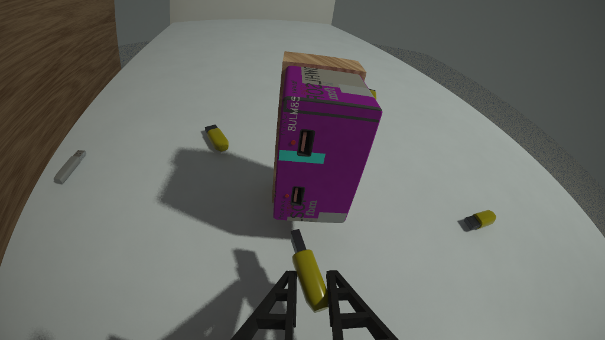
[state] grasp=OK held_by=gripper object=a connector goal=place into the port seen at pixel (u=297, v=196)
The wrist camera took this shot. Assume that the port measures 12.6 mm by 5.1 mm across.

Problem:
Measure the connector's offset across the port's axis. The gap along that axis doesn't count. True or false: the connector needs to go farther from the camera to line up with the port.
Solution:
False
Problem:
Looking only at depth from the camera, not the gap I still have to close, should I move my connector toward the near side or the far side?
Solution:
Toward the near side.
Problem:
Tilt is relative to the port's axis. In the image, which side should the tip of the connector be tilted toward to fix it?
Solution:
Right
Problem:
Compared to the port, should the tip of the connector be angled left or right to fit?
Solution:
Right.
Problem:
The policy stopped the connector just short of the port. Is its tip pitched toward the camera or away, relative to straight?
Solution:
Its tip is pitched toward the camera.
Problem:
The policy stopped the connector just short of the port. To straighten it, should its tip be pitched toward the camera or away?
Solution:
Its tip should be pitched away from the camera.
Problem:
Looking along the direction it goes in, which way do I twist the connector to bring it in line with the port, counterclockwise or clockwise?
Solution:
Twist it 7° clockwise.
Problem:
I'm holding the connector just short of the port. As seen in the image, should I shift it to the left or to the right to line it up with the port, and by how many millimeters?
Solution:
To the right, 1.5 mm
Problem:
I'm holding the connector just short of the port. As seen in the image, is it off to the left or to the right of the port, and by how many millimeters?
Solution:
To the left, 1.5 mm
